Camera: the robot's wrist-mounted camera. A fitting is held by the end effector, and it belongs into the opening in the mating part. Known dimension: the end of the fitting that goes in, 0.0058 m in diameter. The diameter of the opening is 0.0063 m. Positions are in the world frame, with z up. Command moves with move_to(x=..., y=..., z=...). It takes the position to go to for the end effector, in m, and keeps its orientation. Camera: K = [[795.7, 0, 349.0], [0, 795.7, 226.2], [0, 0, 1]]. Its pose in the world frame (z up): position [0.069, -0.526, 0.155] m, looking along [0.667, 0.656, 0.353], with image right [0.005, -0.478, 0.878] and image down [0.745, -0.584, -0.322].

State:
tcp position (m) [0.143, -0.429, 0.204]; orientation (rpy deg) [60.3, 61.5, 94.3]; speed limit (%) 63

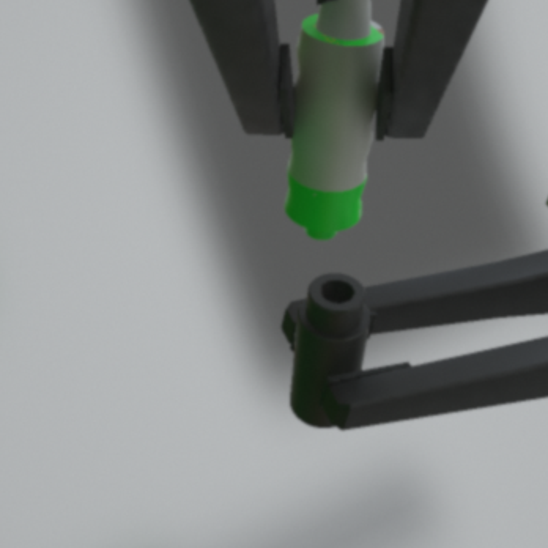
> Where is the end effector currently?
[0.143, -0.429, 0.204]

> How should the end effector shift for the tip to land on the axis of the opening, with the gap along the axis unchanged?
move_to(x=0.143, y=-0.434, z=0.206)

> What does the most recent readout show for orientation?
[60.3, 61.5, 94.3]
